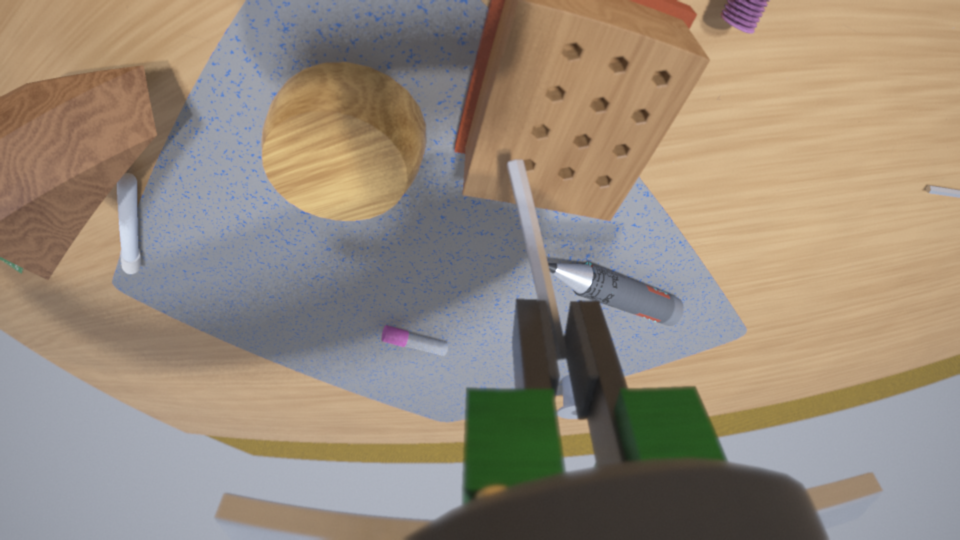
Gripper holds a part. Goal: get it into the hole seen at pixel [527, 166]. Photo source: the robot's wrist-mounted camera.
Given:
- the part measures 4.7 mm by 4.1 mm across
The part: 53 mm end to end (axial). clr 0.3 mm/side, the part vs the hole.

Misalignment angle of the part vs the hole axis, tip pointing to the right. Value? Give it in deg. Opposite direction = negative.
-10
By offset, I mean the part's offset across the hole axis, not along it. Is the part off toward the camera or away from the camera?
toward the camera
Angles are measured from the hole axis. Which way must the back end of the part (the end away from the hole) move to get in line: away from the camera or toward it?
Toward it
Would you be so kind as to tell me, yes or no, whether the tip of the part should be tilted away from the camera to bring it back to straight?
Yes
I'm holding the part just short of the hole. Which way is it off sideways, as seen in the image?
Left.
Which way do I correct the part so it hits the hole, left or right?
right
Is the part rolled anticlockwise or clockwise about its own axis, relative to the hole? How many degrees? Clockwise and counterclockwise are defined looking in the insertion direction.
11° anticlockwise
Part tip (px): (514, 162)
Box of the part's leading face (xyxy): [506, 158, 522, 165]
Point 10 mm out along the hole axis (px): (528, 189)
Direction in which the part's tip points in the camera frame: [-0.21, -0.97, 0.12]
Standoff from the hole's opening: 11.3 mm
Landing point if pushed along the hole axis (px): (513, 135)
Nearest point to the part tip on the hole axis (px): (528, 192)
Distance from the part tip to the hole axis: 12.6 mm
